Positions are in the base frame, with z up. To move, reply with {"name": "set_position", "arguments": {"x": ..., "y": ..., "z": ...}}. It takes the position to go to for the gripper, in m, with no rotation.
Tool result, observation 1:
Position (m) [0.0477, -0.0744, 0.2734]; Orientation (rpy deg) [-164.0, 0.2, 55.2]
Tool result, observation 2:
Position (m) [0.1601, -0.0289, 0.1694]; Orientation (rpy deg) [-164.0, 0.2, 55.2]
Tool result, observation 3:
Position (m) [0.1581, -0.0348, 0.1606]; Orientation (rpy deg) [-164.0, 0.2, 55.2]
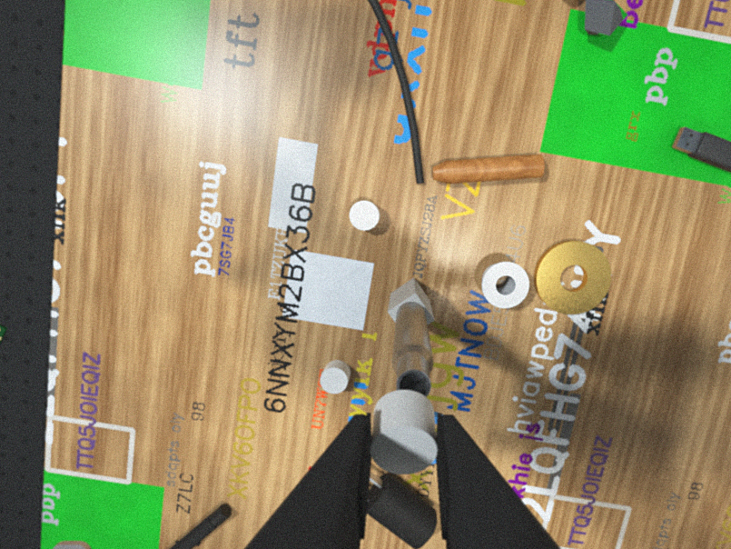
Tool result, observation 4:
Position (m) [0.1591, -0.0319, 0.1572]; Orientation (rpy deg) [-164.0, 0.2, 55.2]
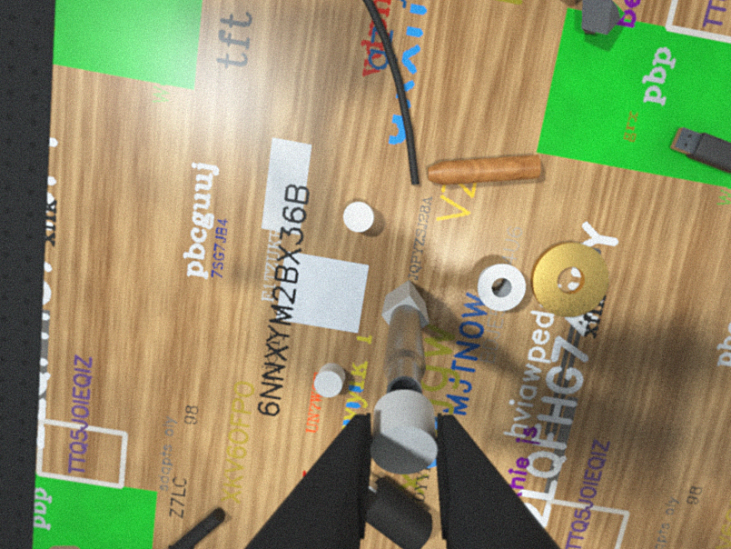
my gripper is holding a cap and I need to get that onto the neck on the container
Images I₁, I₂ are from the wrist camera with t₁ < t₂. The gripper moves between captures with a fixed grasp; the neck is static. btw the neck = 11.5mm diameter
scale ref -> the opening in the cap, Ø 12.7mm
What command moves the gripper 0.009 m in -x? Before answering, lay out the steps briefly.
Now at [0.1591, -0.0319, 0.1572]
Move by [-0.0090, 0.0000, 0.0000]
x: 0.1591 - 0.0090 = 0.1501
y: -0.0319 + 0.0000 = -0.0319
z: 0.1572 + 0.0000 = 0.1572
=> {"name": "set_position", "arguments": {"x": 0.1501, "y": -0.0319, "z": 0.1572}}
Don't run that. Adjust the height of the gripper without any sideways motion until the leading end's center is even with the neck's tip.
{"name": "set_position", "arguments": {"x": 0.1591, "y": -0.0319, "z": 0.1440}}
